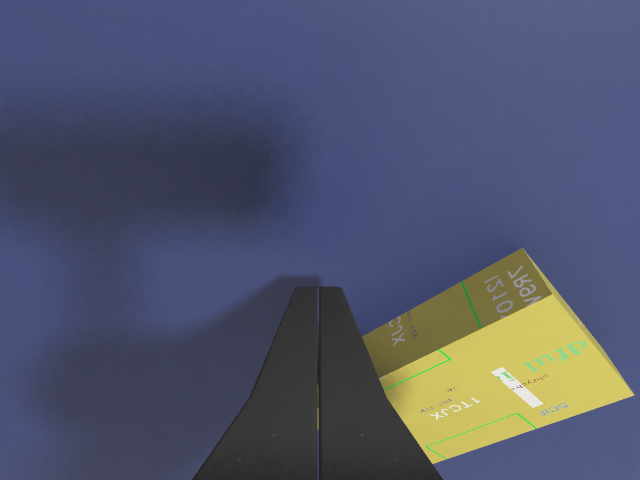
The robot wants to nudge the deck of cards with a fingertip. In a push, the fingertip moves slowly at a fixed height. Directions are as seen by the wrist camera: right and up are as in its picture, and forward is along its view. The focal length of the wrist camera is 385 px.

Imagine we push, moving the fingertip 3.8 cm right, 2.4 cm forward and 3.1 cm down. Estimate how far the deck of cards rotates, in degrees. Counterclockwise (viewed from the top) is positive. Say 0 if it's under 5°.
0

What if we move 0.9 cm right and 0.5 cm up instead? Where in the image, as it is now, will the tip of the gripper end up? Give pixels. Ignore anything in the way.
(350, 276)

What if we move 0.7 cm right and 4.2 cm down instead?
(341, 437)
